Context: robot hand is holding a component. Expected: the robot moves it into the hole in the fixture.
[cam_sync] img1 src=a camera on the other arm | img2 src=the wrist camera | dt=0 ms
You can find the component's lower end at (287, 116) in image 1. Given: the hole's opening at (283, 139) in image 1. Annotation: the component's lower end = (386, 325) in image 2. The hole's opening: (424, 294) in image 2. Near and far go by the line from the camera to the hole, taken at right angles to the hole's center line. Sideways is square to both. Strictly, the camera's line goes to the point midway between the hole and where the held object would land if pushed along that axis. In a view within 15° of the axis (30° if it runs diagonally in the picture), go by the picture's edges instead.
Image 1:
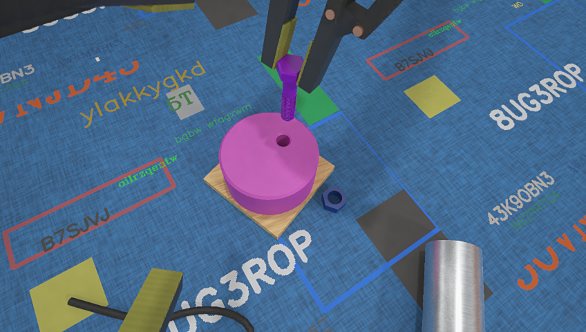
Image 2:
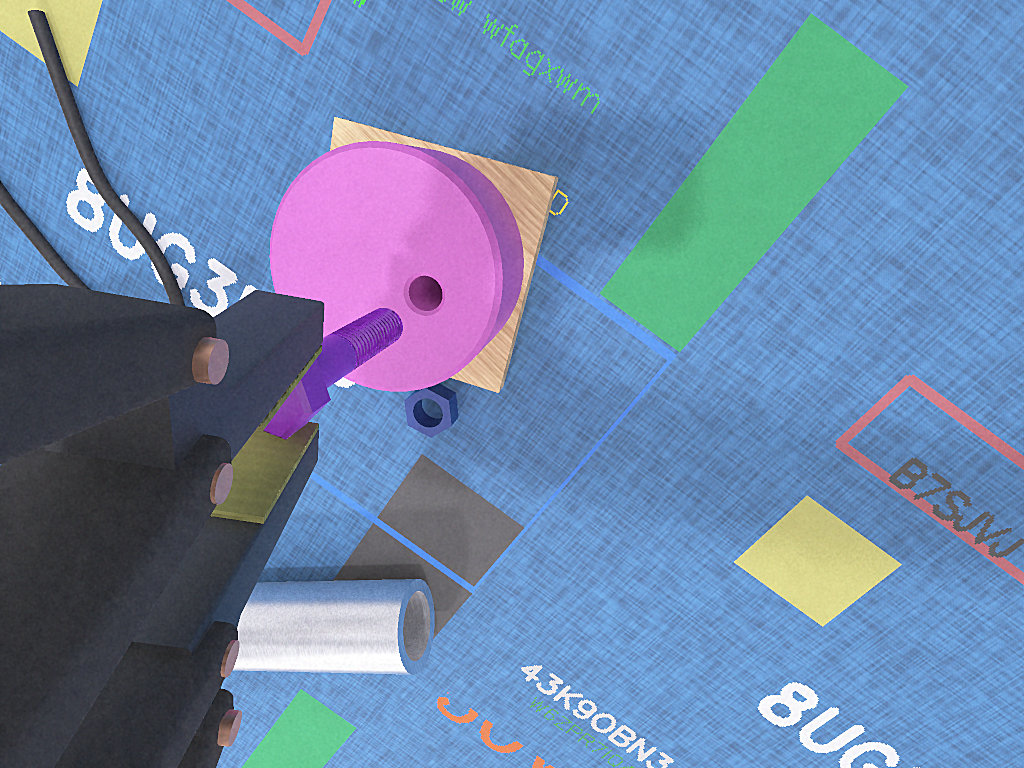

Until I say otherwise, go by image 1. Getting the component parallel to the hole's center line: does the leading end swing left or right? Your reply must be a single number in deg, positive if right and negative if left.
1
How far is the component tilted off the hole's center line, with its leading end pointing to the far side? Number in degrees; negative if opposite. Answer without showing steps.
1
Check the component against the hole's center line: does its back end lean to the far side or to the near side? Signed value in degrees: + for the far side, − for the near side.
-1
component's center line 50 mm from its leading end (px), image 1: (291, 67)
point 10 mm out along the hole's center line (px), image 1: (283, 133)
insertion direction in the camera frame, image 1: [-0.04, 0.46, 0.89]
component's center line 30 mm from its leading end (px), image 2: (329, 359)
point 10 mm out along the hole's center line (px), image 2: (412, 300)
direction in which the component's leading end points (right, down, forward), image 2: [0.22, -0.34, 0.91]
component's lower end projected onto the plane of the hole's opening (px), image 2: (427, 302)
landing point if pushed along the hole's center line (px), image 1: (286, 139)
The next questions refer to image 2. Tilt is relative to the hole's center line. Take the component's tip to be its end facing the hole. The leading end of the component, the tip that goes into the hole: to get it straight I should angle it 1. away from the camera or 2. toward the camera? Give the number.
1
